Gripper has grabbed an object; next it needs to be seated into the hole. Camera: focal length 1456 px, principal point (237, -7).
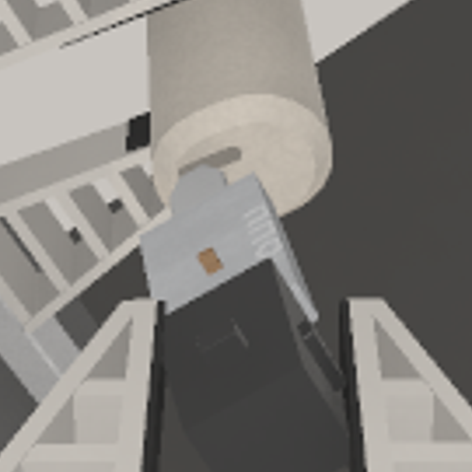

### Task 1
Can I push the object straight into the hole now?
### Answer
Not yet. Tilt the object's rear end 6° to the left and 11° away from the viewer, pivoting on its tip. Move the object 1.9 mm to the right and 0.8 mm toward the viewer. Then guide it straight in.
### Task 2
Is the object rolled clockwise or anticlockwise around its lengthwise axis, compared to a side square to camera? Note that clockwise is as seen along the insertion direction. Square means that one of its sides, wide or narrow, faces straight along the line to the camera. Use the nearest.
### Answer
anticlockwise
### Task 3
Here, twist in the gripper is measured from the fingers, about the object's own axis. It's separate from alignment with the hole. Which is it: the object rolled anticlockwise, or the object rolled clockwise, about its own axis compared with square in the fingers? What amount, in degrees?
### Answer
anticlockwise, 28°
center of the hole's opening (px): (210, 163)
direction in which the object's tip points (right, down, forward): [-0.16, -0.34, 0.93]
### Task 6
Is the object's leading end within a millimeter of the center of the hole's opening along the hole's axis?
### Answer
yes
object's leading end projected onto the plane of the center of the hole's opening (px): (192, 171)
